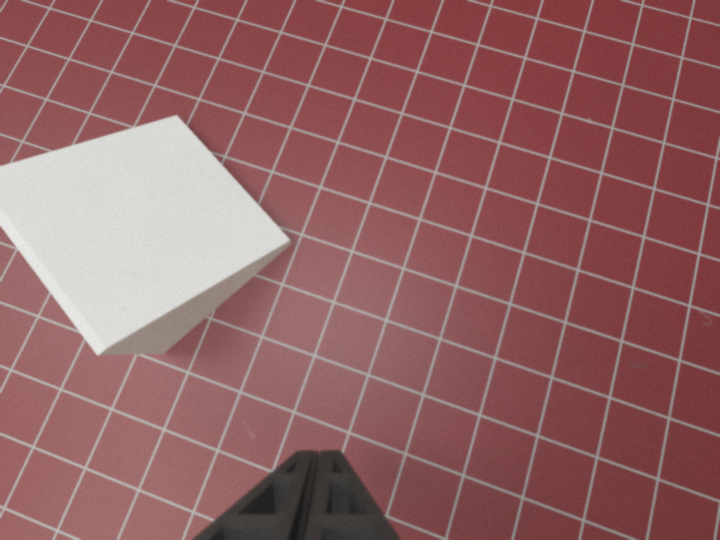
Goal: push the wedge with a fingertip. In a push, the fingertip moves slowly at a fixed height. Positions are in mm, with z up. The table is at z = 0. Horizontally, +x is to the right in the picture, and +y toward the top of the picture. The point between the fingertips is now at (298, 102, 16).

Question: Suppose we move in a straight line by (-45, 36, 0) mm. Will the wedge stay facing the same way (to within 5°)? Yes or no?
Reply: No
